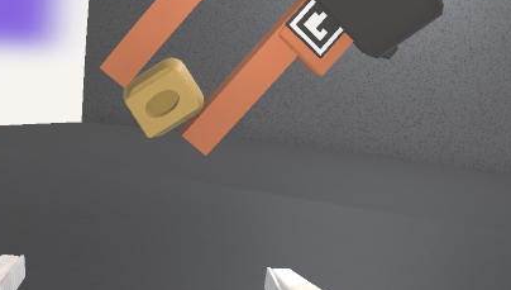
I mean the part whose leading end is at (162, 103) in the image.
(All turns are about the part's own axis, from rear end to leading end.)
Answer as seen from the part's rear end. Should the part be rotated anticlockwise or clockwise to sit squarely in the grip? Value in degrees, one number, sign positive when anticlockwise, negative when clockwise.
-17

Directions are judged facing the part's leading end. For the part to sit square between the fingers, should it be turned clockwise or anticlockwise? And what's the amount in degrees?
17° anticlockwise

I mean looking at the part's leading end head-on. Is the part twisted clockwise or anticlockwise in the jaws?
clockwise

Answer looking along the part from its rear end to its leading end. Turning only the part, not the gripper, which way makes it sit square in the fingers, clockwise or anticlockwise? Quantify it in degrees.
17° clockwise
